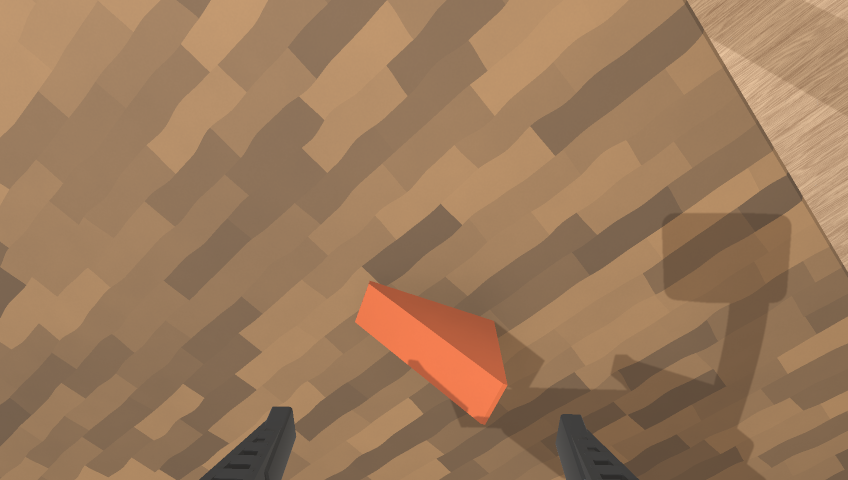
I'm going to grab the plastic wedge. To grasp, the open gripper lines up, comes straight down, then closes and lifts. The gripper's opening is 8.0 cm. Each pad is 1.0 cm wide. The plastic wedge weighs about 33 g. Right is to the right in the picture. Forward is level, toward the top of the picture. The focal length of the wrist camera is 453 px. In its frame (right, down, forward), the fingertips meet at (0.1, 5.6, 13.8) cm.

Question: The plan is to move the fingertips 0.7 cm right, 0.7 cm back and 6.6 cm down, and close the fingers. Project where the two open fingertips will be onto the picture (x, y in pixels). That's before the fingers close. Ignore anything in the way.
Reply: (354, 319) and (534, 323)

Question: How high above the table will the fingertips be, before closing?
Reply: 2.1 cm

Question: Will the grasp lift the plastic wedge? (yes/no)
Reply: no

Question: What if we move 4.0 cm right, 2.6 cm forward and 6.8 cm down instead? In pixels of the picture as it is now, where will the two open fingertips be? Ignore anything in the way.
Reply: (428, 250) and (621, 254)
